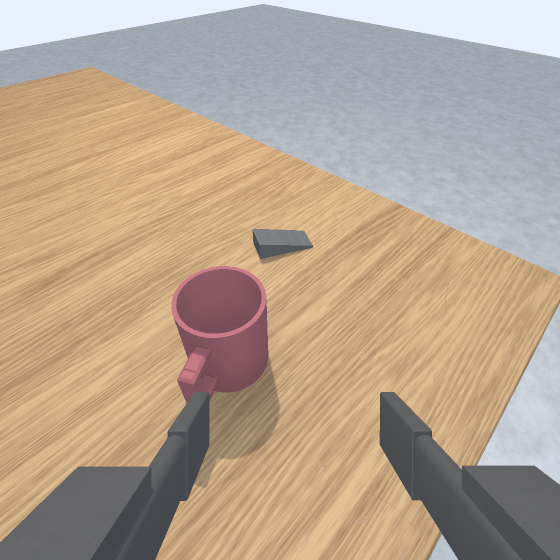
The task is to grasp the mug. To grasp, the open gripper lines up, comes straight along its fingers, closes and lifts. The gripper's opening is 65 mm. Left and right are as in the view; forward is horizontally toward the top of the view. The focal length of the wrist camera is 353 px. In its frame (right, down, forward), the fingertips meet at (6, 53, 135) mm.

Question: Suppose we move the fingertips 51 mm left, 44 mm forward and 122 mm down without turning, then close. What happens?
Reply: The fingers miss it, and close on air.

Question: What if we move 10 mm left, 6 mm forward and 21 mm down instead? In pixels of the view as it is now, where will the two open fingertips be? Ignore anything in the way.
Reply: (195, 425) and (344, 425)

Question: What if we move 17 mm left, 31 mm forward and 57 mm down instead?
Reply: (200, 404) and (316, 404)

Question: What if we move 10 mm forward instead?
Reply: (213, 394) and (374, 394)
